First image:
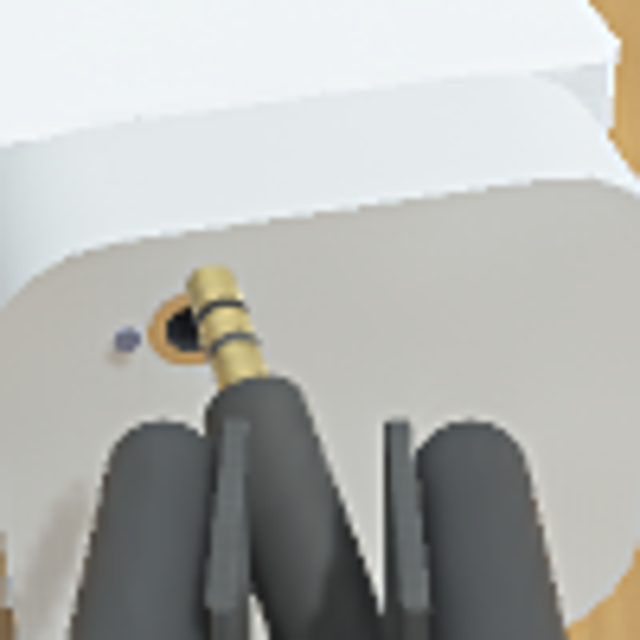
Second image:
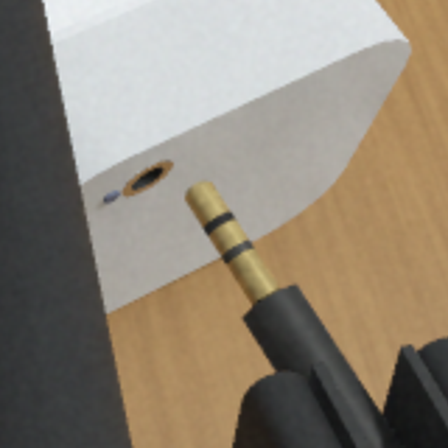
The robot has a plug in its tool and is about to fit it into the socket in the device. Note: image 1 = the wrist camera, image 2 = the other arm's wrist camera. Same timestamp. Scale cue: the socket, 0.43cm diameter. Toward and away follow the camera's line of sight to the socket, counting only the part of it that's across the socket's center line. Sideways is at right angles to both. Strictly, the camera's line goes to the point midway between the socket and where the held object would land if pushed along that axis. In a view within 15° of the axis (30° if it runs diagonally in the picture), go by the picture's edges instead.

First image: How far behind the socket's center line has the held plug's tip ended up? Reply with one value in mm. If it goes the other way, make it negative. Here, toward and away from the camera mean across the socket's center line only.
-8
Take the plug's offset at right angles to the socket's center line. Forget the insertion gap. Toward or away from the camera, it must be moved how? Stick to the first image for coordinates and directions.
Away from the camera
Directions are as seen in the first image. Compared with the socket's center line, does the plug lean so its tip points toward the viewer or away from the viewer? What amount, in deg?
3° toward
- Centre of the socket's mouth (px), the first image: (193, 328)
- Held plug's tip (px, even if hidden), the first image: (209, 279)
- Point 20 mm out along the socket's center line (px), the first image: (253, 505)
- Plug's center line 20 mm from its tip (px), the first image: (276, 479)
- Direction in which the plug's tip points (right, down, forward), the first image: [-0.24, -0.68, 0.69]
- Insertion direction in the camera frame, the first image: [-0.25, -0.63, 0.73]
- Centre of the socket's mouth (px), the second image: (147, 178)
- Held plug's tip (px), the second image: (195, 186)
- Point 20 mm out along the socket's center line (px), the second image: (250, 332)
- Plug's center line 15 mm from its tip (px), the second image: (275, 310)
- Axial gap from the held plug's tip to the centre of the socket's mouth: 6 mm
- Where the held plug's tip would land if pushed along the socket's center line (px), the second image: (164, 141)
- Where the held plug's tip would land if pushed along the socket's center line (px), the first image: (191, 231)
